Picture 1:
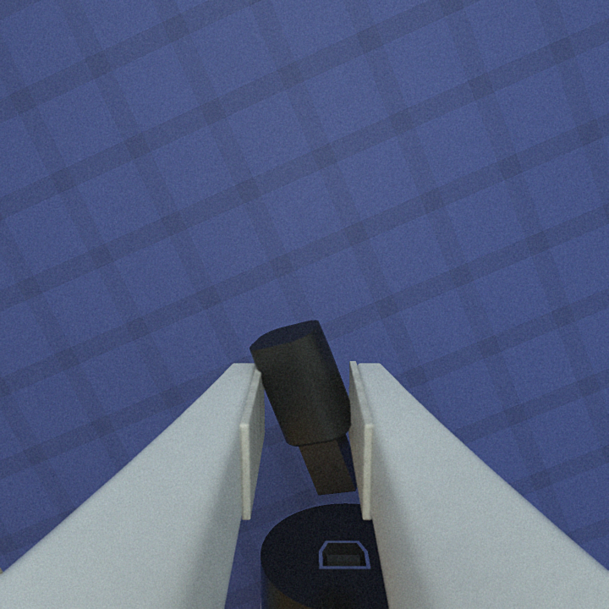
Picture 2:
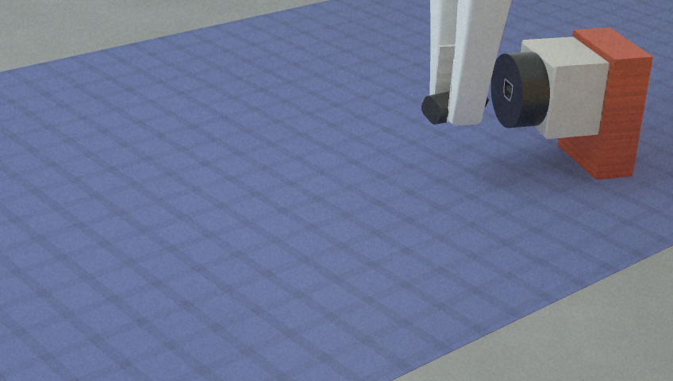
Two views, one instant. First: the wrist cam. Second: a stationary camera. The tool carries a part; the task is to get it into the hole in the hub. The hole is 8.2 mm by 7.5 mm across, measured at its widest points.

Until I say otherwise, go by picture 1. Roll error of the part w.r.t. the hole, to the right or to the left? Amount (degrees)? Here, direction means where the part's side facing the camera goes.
left, 20.6 degrees
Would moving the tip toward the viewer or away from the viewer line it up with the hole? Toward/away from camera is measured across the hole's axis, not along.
toward
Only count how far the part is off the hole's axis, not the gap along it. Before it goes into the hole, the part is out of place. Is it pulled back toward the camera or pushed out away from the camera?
Pushed out
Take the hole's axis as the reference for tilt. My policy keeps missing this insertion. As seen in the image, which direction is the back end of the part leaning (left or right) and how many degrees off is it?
Left, 19.9 degrees
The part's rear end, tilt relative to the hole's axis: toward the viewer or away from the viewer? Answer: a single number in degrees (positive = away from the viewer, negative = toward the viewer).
-4.5
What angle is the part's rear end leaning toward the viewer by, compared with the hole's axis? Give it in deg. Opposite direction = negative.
+4.5
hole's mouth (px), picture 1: (343, 554)
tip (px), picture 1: (342, 482)
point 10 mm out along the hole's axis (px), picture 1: (344, 507)
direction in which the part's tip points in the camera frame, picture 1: [0.34, 0.91, 0.23]
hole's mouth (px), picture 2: (507, 90)
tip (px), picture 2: (481, 99)
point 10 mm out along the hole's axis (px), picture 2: (488, 91)
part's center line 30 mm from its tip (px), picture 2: (435, 109)
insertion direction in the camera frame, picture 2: [0.95, -0.09, 0.28]
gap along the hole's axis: 13.2 mm
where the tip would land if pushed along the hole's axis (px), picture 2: (507, 97)
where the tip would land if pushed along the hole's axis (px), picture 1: (341, 542)
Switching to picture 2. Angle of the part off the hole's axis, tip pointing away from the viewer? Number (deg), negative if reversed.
+19.7
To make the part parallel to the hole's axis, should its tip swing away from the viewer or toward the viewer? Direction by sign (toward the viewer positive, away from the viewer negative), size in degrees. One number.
+19.7
